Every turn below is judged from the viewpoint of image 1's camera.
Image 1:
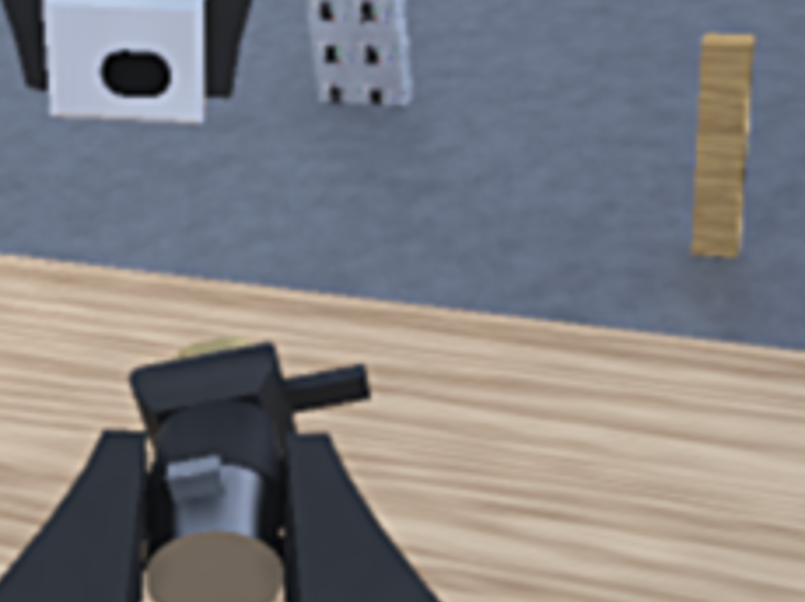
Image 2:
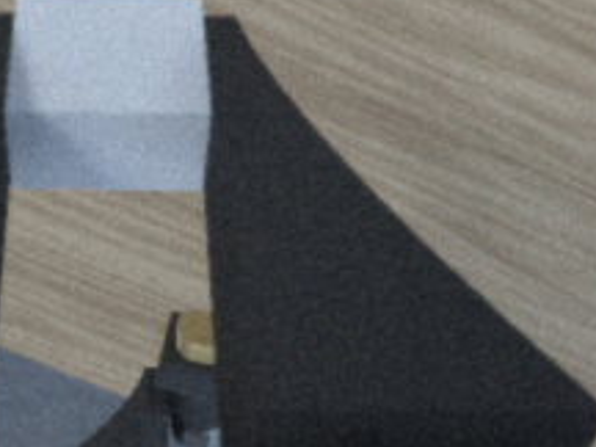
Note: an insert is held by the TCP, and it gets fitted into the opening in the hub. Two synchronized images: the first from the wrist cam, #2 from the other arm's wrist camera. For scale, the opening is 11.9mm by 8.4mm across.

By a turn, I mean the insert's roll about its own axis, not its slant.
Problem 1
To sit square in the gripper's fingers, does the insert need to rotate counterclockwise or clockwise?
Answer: clockwise

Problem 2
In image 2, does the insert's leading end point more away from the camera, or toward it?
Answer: toward
